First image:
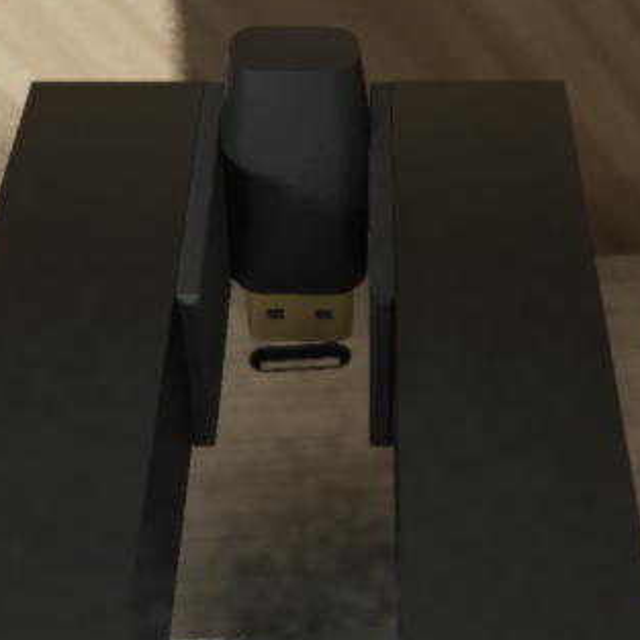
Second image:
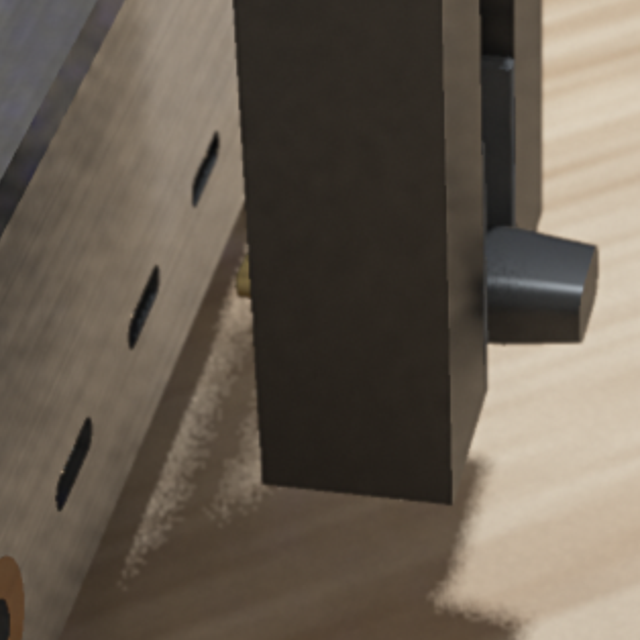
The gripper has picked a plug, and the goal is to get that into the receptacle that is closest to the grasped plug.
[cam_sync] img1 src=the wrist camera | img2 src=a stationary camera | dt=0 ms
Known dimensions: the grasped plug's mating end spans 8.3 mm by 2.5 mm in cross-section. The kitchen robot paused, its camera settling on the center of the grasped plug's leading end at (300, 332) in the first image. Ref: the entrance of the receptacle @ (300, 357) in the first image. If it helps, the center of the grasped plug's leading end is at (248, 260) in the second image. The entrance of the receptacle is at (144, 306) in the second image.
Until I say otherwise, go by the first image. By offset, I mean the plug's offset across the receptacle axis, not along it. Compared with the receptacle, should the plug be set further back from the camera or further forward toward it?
Further back
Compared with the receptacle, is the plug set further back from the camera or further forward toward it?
Further forward
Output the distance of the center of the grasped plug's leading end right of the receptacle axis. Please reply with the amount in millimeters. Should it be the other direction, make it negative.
0
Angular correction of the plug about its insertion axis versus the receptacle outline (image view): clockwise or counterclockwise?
counterclockwise
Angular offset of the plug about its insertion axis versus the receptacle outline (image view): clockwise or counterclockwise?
clockwise
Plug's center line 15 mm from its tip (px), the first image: (297, 188)
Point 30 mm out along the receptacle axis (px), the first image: (290, 74)
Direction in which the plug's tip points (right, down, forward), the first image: [-0.02, 0.74, 0.67]
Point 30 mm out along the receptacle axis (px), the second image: (510, 343)
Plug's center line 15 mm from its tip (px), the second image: (434, 278)
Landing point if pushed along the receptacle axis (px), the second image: (137, 249)
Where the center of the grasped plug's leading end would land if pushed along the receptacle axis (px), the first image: (303, 408)
